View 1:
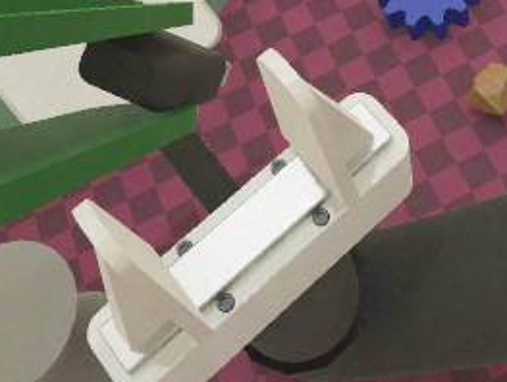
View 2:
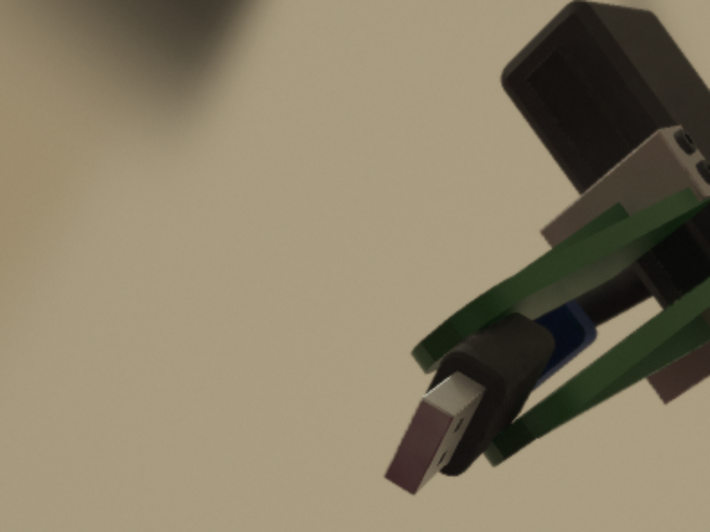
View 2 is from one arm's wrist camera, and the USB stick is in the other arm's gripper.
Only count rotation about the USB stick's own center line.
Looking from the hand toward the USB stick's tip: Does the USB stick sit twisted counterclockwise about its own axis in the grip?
no
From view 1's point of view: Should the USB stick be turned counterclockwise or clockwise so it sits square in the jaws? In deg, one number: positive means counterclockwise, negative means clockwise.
24
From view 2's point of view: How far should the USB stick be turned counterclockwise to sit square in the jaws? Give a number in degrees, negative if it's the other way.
-24
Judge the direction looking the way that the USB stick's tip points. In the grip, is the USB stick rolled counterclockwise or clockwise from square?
clockwise
